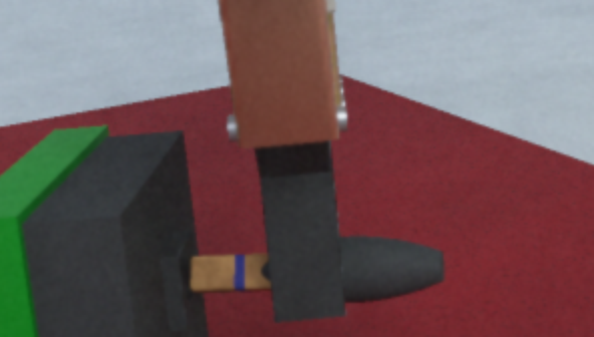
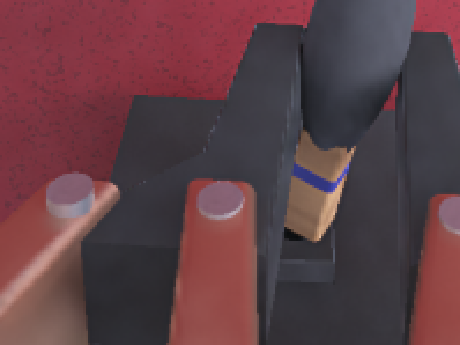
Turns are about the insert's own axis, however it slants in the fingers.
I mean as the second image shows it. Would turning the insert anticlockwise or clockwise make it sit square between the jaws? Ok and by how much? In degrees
anticlockwise, 21 degrees

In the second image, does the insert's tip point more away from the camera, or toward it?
away

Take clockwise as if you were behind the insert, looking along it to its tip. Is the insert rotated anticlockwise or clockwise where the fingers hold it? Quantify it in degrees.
clockwise, 21 degrees

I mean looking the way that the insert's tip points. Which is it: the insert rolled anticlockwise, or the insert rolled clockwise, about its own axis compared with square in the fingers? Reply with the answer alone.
clockwise

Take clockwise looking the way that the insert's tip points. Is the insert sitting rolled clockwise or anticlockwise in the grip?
clockwise
